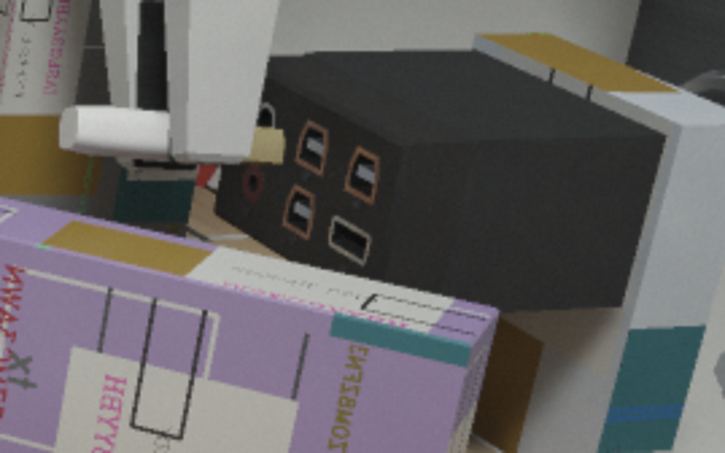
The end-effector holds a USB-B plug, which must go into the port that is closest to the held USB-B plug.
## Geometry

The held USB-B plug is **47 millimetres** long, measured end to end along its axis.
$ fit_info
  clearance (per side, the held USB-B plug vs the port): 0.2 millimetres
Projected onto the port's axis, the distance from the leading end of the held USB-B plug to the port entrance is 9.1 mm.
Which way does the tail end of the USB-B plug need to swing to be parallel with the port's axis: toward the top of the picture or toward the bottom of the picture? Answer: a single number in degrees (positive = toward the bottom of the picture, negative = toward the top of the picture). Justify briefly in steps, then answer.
Tip at (276, 147)
30 mm back along its center line: (145, 135)
If it were straight, that would be at (151, 151)
The difference has a component of 16.4 px toward the top of the picture
At about 4.77 px/mm, that's 16.4 / 4.77 = 3.4 mm
Its tail end leans asin(3.4 / 30) = 7° that way, so its tip points toward the bottom of the picture
So: 7
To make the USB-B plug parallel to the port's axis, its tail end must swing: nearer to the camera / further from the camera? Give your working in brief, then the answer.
Tip at (276, 147)
30 mm back along its center line: (145, 135)
If it were straight, that would be at (151, 151)
The difference has a component of 7.7 px further from the camera
At about 2.47 px/mm, that's 7.7 / 2.47 = 3.1 mm
Its tail end leans asin(3.1 / 30) = 6° that way, so its tip points nearer to the camera
So: nearer
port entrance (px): (312, 146)
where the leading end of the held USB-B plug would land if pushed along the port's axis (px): (313, 146)
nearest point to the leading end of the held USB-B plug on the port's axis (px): (275, 148)
